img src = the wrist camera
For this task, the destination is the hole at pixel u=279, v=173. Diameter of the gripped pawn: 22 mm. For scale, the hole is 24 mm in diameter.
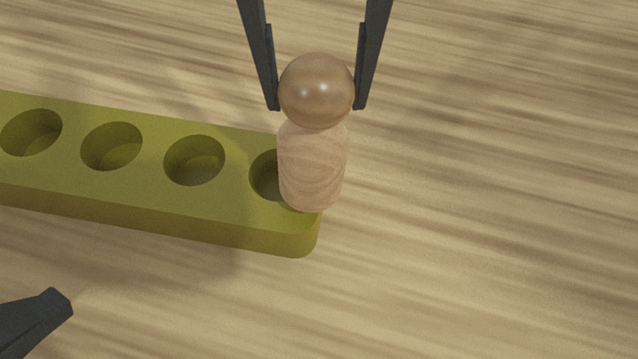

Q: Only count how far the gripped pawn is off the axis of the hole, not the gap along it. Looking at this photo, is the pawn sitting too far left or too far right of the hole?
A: It's sitting too far right.
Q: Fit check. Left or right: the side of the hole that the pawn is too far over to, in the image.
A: Right
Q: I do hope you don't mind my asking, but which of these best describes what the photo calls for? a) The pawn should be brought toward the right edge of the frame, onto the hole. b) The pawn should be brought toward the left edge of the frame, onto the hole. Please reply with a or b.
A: b
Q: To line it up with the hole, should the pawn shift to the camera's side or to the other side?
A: the other side
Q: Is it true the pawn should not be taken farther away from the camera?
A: No
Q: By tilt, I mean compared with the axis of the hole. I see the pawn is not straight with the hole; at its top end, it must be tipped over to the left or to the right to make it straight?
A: It must be tipped to the left.
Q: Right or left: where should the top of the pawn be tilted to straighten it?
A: left
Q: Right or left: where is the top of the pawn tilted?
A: right
